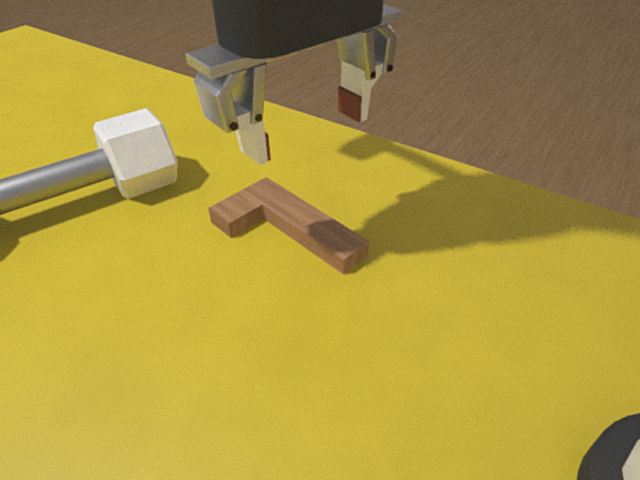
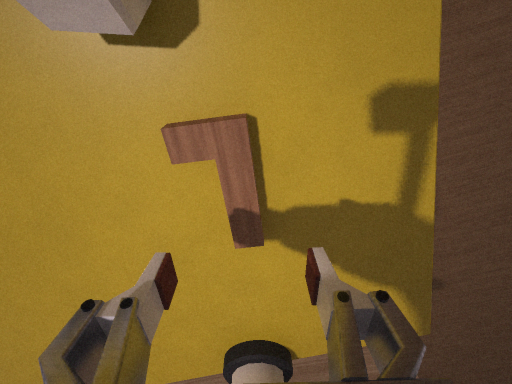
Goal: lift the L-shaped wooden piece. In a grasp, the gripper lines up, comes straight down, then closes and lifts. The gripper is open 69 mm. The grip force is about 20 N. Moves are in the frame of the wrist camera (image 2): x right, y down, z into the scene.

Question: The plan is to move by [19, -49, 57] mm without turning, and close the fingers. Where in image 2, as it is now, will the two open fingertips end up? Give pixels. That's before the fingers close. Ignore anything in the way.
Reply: [224, 179] and [315, 176]

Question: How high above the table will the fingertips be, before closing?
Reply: 8 mm

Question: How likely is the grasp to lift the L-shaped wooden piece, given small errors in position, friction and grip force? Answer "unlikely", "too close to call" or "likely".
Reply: unlikely

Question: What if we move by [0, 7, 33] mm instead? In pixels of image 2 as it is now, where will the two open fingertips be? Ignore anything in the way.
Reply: [191, 261] and [295, 258]

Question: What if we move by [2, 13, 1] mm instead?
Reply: [179, 289] and [309, 285]

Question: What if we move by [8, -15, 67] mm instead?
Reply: [212, 223] and [298, 220]

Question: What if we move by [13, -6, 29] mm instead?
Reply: [210, 244] and [317, 240]
